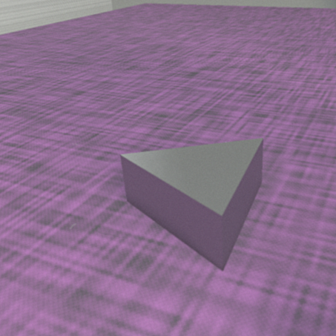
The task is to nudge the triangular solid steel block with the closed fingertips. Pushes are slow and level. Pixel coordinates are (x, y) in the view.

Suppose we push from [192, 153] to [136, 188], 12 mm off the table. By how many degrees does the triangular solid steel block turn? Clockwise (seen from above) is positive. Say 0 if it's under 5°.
-29
